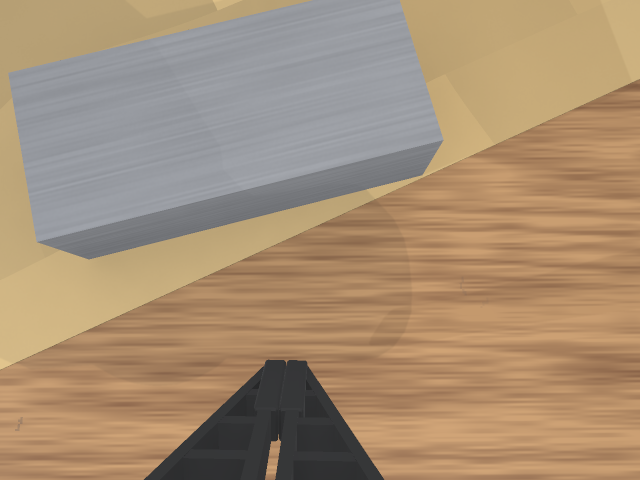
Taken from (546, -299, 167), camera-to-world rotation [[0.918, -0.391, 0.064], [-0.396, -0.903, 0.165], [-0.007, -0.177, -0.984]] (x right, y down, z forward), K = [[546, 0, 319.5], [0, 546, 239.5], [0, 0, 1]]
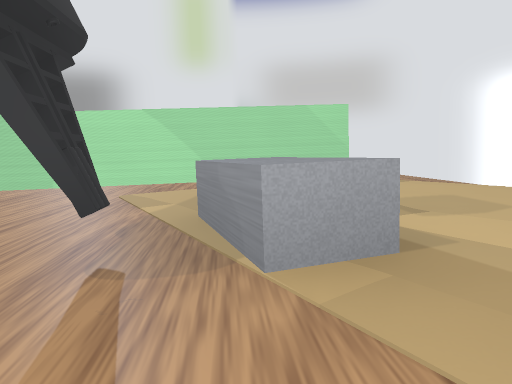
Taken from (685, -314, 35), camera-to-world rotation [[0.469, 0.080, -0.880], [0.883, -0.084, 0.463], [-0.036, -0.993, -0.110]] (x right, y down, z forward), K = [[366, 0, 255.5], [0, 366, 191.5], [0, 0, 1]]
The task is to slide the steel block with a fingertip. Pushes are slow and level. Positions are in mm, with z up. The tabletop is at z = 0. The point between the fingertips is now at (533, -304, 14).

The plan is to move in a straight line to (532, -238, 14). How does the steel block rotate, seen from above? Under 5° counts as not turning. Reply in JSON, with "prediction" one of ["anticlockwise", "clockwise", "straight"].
{"prediction": "clockwise"}

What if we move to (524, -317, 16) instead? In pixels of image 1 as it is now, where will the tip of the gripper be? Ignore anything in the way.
(276, 435)

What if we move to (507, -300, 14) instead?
(192, 398)
